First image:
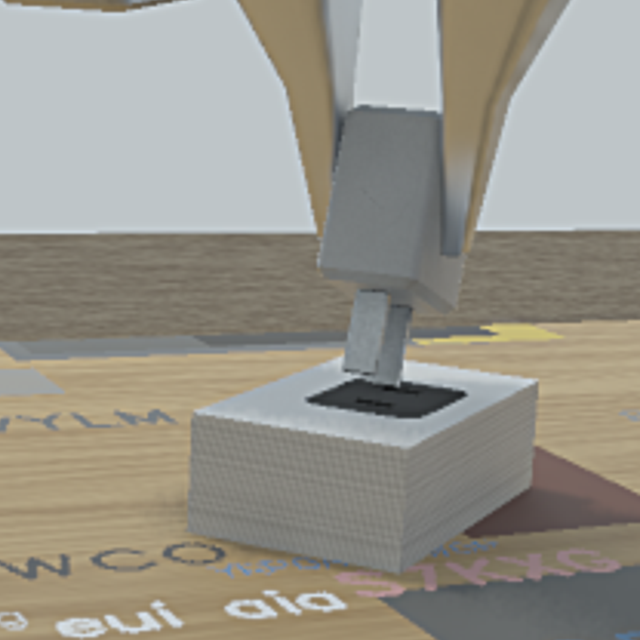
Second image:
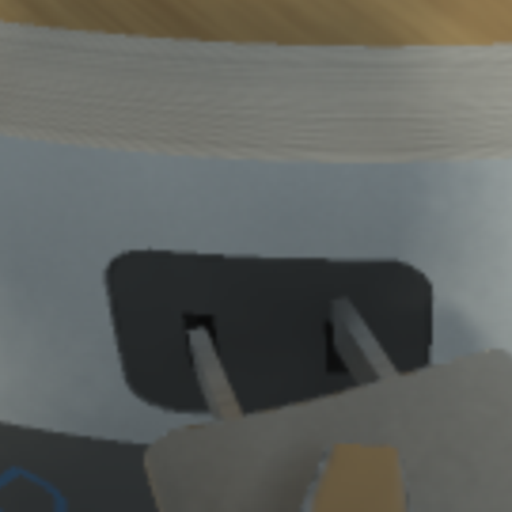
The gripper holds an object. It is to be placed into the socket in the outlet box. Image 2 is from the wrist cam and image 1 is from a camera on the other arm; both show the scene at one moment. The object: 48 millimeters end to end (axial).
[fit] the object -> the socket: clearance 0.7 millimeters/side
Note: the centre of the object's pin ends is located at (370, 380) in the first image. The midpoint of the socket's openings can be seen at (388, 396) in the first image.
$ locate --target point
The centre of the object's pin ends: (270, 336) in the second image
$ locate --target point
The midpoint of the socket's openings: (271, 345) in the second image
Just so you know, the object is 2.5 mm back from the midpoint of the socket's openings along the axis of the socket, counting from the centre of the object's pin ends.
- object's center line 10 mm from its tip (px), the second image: (310, 411)
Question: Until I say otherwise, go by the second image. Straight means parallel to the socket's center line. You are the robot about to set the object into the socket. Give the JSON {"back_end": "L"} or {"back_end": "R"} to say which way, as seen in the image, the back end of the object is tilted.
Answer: {"back_end": "R"}
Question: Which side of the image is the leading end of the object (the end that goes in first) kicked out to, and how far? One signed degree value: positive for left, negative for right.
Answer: 20°
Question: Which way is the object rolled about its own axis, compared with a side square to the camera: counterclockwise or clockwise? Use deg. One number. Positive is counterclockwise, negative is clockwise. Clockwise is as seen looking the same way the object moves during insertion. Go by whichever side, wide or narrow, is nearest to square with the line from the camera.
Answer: -13
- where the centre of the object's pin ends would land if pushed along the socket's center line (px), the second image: (271, 317)
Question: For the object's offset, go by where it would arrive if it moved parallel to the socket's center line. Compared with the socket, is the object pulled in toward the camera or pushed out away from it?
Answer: Pulled in
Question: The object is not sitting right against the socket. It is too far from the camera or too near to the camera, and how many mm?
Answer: Too near to the camera, by 3.9 mm.
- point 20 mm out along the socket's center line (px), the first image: (395, 289)
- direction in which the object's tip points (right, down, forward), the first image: [-0.18, 0.97, -0.15]
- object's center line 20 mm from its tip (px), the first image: (390, 274)
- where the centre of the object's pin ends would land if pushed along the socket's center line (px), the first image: (369, 393)
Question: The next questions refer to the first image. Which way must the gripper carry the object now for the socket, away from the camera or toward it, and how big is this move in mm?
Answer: Toward the camera, 1.8 mm.
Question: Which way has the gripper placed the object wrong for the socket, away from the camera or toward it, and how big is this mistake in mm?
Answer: Away from the camera, 1.8 mm.
